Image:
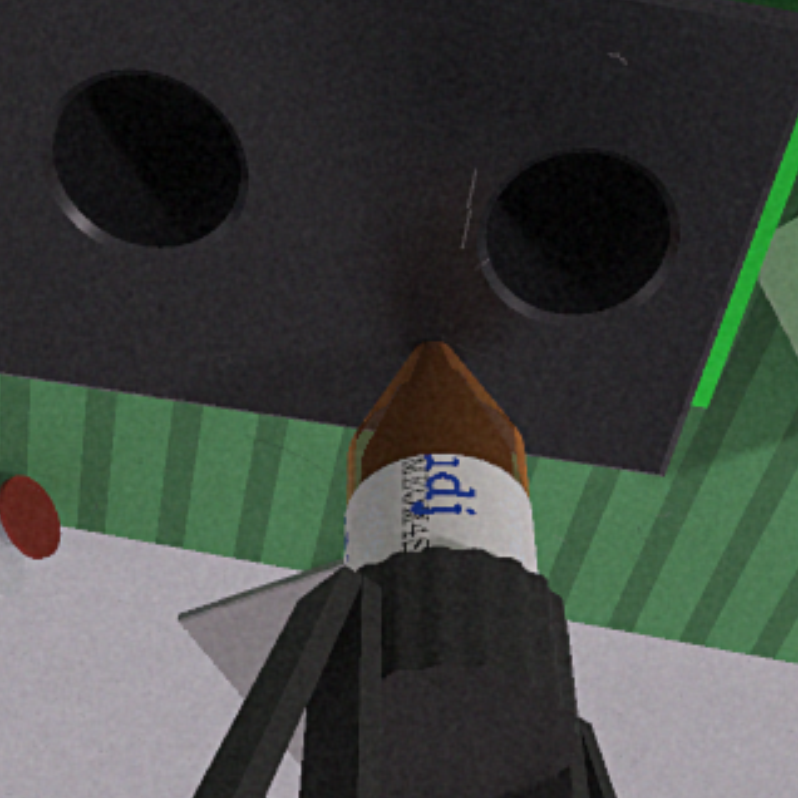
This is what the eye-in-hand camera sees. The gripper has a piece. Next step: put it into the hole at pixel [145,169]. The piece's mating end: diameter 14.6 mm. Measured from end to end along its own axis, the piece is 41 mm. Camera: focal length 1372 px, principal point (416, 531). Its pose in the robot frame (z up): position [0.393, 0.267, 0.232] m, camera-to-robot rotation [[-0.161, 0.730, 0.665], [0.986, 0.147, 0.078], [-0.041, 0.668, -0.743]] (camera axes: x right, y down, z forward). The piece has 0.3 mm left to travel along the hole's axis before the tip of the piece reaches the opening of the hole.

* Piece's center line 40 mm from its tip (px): (446, 732)
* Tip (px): (432, 356)
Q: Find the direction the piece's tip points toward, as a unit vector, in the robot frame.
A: [-0.08, -0.07, -0.99]
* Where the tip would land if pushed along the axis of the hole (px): (432, 354)
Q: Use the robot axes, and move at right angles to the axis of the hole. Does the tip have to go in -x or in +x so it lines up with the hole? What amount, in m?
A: -x, 0.0134 m
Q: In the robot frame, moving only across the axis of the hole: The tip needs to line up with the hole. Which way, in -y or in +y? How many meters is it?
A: -y, 0.0259 m
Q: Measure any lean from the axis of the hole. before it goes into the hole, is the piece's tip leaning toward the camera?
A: yes
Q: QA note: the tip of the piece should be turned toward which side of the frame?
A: Right
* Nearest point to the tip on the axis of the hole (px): (144, 171)
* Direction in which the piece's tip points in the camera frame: [-0.02, -0.73, 0.68]
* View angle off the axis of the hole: 30 degrees
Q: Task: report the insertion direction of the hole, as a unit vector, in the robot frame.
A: [0.00, 0.00, -1.00]
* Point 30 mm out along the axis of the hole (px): (58, 388)
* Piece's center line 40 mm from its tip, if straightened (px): (413, 698)
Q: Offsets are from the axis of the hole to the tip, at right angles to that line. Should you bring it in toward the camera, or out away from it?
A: In toward the camera
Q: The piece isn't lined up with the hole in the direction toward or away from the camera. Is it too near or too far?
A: Too far
